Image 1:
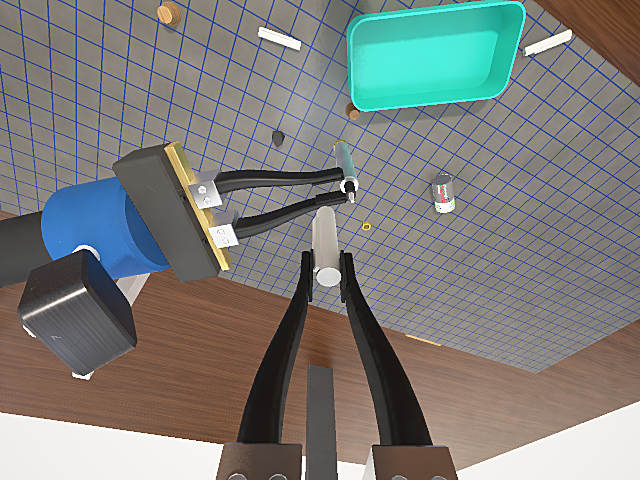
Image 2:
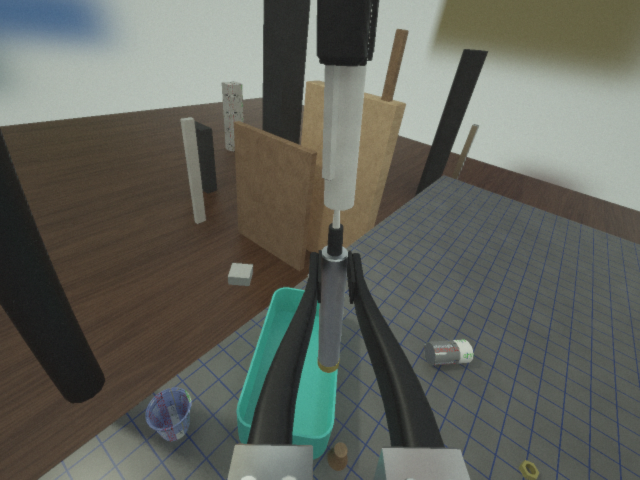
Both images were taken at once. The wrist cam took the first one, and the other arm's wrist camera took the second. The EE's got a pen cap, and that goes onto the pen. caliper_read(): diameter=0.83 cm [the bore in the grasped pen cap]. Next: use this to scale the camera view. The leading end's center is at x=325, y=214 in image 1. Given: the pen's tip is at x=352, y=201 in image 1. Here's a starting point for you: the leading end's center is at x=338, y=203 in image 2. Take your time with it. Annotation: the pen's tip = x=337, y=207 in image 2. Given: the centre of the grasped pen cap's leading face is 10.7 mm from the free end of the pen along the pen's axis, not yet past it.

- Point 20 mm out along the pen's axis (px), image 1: x=356, y=217
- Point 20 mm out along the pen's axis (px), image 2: x=339, y=161
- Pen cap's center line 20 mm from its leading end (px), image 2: x=342, y=147
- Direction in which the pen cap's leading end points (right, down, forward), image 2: [-0.02, 0.82, 0.57]
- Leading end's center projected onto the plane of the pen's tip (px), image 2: x=337, y=229
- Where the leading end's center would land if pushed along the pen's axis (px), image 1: x=325, y=205
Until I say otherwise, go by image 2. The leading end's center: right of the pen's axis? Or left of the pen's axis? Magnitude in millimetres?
0.5 mm right
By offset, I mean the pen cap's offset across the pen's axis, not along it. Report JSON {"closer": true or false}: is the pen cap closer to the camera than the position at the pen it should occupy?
{"closer": true}
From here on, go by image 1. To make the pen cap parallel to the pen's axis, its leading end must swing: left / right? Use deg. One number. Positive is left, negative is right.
0
